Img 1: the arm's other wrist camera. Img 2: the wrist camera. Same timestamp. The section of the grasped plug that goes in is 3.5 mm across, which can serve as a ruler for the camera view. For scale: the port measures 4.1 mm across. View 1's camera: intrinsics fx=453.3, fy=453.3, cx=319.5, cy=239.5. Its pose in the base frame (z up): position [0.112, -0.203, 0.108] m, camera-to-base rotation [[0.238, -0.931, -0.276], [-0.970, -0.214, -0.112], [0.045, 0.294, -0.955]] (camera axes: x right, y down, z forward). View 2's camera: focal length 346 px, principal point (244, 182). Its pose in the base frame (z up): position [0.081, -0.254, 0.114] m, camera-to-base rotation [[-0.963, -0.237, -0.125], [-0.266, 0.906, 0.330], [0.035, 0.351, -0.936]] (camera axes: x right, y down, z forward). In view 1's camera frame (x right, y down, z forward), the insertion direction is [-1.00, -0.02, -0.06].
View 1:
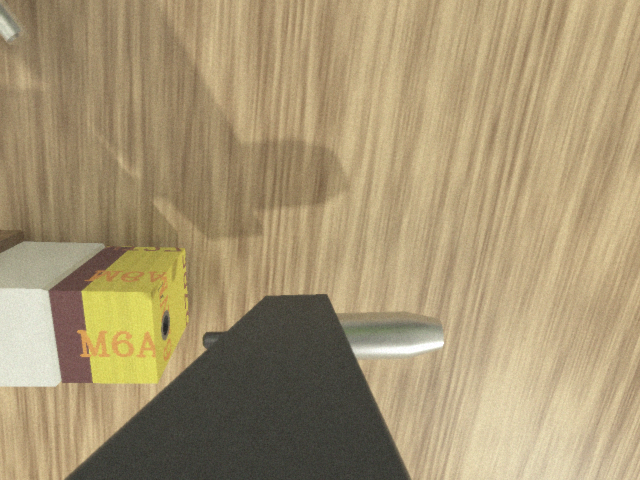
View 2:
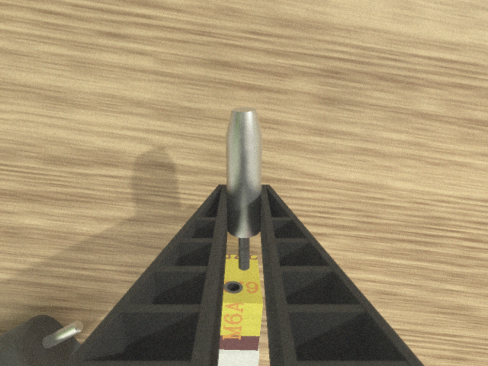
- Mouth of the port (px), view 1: (165, 325)
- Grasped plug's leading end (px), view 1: (204, 340)
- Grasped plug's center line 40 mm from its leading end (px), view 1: (395, 335)
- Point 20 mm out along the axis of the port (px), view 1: (262, 326)
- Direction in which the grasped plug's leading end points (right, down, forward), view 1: [-1.00, 0.03, 0.01]
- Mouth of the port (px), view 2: (233, 287)
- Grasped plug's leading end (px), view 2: (243, 268)
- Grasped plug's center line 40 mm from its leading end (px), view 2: (243, 143)
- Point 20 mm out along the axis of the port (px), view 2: (237, 231)
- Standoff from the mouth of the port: 0.80 cm
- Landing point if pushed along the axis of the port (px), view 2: (242, 289)
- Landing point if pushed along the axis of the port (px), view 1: (164, 339)
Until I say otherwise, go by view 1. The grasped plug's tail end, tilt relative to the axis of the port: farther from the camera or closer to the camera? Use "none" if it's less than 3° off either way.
Closer
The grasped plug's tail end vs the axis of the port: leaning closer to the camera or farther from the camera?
Closer
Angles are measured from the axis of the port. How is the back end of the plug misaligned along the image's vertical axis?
Tilted up
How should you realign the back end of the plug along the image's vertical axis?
Tilt it down
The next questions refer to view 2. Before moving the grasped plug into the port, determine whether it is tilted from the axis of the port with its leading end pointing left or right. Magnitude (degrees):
Right, 4°
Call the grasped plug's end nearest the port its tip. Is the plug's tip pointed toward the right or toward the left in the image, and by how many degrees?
Toward the right, 4°
